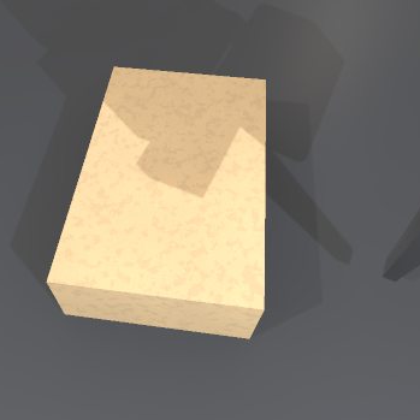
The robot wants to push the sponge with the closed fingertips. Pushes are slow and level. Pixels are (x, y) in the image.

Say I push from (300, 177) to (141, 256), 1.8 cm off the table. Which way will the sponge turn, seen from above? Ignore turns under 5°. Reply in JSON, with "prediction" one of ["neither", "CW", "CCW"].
{"prediction": "CW"}

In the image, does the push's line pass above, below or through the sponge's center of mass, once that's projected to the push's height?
Below it

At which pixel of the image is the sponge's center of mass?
(173, 187)

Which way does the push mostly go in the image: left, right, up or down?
left
